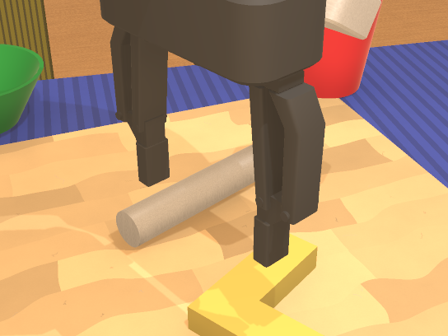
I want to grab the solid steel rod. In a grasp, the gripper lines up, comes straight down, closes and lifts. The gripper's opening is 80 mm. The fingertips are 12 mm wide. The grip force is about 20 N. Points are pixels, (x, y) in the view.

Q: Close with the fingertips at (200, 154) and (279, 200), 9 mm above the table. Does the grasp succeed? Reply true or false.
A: true
